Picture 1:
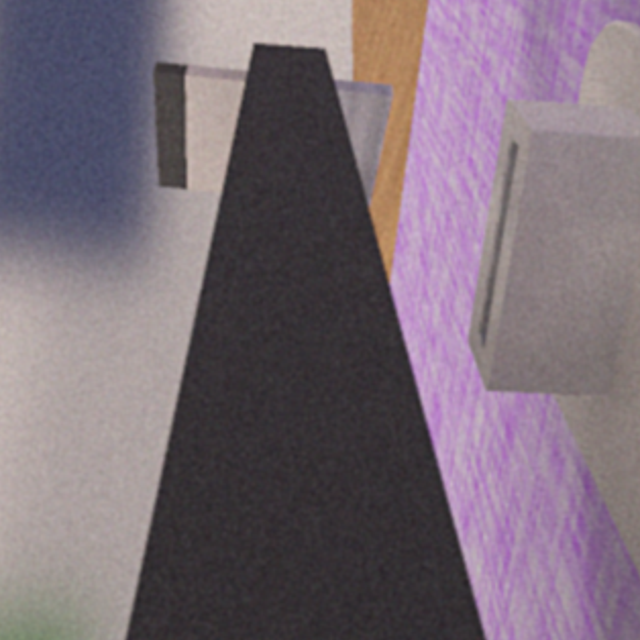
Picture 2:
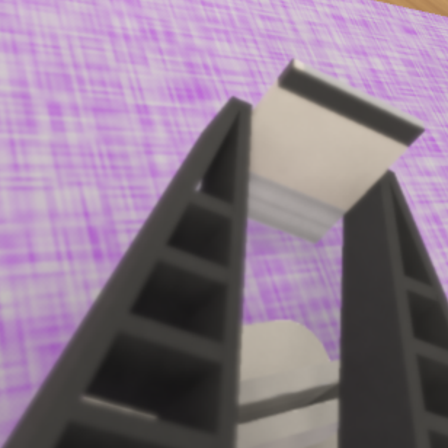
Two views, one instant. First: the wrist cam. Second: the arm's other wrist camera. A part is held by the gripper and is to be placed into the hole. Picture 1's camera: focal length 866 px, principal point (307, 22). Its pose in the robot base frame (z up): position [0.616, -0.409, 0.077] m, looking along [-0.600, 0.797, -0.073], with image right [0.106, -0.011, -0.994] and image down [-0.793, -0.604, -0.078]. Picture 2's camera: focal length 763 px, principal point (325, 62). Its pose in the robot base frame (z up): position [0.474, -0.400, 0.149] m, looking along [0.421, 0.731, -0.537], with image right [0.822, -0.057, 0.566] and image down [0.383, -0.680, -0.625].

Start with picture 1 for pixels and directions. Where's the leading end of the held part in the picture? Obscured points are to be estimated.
(380, 149)
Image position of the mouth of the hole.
(496, 244)
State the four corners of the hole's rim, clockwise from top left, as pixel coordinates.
(510, 137), (517, 147), (483, 347), (478, 333)
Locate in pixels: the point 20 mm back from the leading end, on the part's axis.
(240, 135)
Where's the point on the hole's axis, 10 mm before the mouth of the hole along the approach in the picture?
(408, 239)
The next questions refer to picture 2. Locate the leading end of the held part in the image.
(255, 217)
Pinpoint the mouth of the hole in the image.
(289, 402)
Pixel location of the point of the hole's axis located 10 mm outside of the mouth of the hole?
(324, 376)
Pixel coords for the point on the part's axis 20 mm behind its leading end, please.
(318, 144)
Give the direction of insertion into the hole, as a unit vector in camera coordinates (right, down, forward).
[-0.57, 0.62, 0.54]
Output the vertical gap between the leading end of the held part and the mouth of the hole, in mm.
9.2
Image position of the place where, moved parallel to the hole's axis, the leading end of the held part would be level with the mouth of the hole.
(228, 243)
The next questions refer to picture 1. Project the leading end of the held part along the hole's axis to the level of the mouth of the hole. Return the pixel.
(443, 154)
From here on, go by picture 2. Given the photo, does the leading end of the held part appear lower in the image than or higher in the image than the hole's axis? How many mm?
26.3 mm higher
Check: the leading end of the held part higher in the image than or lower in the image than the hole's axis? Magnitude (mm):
26.3 mm higher
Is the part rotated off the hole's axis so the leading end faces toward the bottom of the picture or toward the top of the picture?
Down
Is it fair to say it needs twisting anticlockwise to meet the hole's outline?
Yes
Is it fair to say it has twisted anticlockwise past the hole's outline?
No
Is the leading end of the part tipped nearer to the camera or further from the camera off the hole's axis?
Nearer
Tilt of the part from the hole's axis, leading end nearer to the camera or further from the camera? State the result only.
Nearer
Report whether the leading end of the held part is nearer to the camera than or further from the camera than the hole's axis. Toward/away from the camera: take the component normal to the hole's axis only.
Further
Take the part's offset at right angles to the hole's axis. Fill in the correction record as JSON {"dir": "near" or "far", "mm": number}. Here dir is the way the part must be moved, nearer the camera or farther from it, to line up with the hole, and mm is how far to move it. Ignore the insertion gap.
{"dir": "near", "mm": 10.4}
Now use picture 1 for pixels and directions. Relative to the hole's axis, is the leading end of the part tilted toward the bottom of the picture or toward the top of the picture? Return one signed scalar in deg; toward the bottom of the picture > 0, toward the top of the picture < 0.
2
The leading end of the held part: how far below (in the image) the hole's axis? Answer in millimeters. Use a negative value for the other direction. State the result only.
-10.7
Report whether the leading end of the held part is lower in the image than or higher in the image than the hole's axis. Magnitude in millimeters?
10.7 mm higher
